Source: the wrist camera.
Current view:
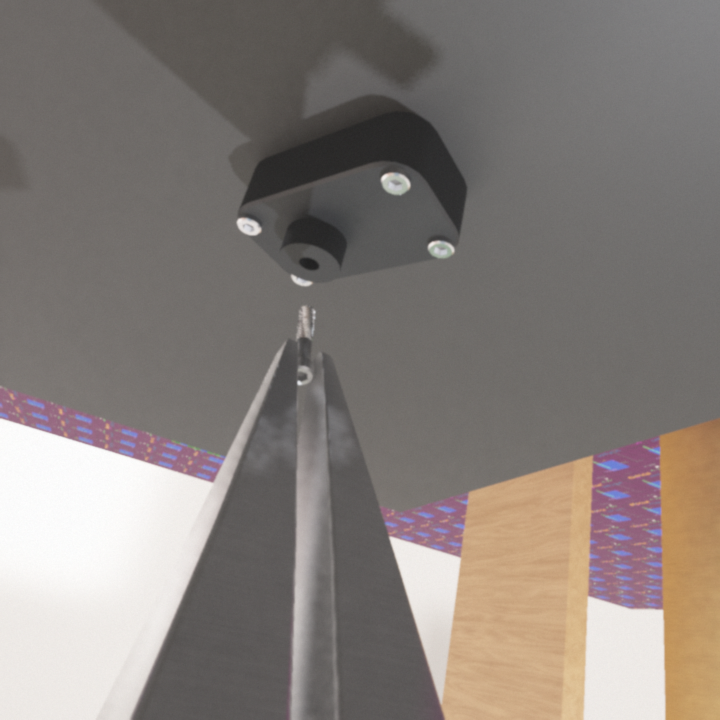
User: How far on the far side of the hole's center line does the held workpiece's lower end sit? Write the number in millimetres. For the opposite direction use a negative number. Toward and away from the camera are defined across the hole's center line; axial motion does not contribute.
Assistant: +1.6
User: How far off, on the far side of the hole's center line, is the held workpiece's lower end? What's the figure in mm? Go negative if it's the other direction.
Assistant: +1.6
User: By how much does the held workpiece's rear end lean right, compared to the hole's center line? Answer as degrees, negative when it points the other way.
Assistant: +7
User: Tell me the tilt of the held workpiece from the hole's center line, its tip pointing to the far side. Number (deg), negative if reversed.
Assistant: +21
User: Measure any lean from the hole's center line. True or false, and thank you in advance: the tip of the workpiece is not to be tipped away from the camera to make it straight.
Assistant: True
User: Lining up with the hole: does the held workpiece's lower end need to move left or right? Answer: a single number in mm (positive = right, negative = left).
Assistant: -3.0
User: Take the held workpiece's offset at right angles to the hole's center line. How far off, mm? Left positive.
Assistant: -3.0 mm
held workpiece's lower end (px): (307, 310)
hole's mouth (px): (309, 264)
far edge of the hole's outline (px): (307, 269)
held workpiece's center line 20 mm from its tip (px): (301, 366)
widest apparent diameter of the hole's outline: 21 px
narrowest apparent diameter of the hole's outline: 12 px
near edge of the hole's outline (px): (310, 258)
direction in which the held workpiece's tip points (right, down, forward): [0.00, -0.70, 0.71]
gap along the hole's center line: 12.8 mm
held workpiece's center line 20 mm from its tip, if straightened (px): (286, 380)
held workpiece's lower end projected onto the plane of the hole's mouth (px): (319, 270)
